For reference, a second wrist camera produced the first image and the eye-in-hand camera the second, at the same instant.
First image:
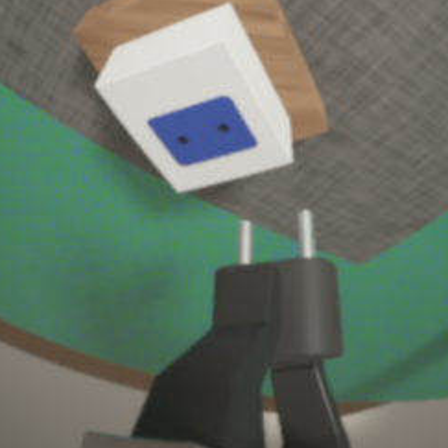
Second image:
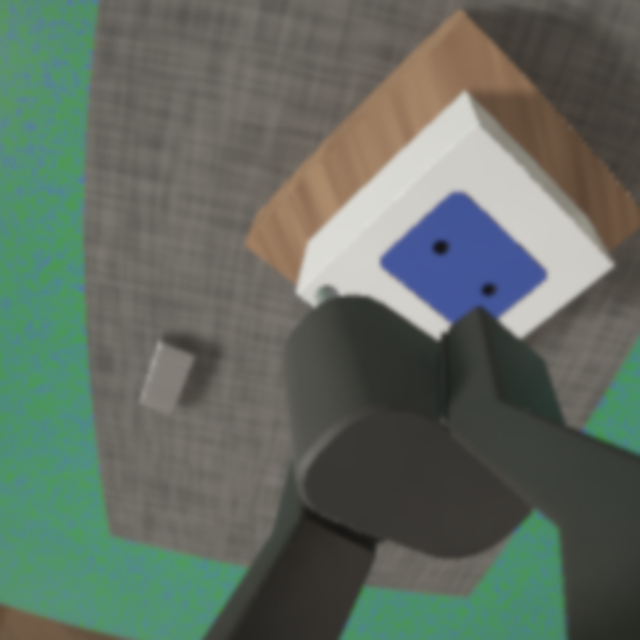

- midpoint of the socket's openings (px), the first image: (202, 134)
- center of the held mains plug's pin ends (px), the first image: (274, 217)
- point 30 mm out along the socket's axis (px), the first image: (194, 191)
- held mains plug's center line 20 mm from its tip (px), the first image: (275, 281)
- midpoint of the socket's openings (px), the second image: (465, 269)
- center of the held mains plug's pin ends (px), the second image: (367, 321)
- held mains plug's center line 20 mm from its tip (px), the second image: (390, 387)
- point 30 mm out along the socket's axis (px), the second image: (478, 337)
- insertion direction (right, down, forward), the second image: [-0.04, -0.56, 0.82]
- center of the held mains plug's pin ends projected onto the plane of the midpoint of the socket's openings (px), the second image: (375, 200)
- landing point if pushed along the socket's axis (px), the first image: (271, 109)

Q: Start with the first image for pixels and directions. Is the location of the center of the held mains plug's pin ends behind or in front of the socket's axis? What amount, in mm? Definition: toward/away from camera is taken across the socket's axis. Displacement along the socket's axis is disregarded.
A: 16 mm in front

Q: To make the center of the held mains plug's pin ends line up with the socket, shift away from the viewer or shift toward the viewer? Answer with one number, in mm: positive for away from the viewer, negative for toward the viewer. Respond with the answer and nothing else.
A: 16

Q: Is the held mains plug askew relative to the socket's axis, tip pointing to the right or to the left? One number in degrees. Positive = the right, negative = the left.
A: -1

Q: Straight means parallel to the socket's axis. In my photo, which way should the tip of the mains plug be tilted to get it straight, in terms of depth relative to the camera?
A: Away from the camera
